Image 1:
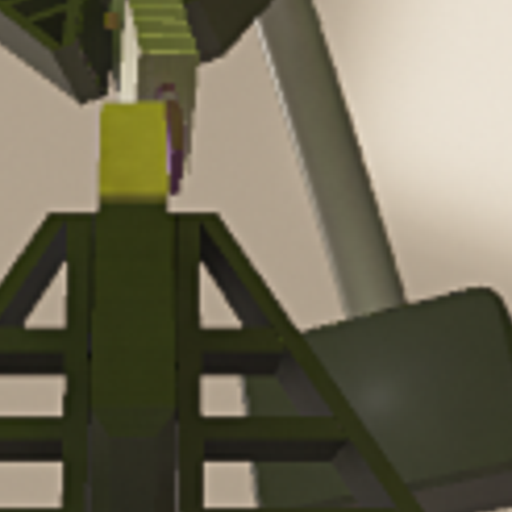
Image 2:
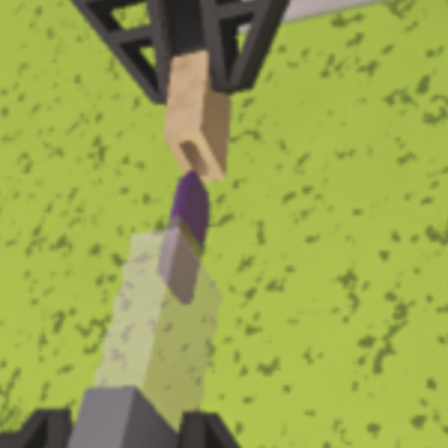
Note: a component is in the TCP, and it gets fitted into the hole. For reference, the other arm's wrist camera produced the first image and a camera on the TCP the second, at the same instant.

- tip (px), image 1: (176, 172)
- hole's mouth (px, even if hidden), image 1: (133, 158)
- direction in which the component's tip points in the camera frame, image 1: [0.07, 0.46, -0.89]
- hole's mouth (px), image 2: (195, 159)
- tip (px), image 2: (198, 182)
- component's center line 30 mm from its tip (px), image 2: (153, 379)
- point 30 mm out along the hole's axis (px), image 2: (176, 342)
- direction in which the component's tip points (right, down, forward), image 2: [0.22, -0.87, 0.44]
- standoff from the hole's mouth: 10.9 mm
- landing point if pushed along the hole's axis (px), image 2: (205, 117)
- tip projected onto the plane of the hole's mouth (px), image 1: (179, 233)
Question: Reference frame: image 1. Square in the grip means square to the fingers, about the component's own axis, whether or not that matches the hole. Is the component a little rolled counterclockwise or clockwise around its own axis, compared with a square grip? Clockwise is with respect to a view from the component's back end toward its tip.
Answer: counterclockwise
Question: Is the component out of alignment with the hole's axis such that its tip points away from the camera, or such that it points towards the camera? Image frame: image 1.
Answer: towards
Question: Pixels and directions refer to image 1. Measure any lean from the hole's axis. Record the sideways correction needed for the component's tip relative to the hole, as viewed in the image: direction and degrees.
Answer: Left, 4°
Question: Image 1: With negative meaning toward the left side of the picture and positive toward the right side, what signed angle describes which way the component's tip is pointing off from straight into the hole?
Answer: +4°
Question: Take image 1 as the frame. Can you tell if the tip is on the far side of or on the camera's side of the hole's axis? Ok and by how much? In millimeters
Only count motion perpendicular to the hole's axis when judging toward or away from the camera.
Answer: far side, 8.3 mm
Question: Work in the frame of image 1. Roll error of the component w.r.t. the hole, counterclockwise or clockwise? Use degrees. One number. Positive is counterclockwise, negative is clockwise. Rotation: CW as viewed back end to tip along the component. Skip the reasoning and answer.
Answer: 4
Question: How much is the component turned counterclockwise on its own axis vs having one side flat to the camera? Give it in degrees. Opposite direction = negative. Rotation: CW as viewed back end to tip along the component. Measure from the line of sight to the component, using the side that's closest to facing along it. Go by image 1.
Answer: 16
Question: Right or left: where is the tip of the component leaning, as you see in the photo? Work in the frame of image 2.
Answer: right
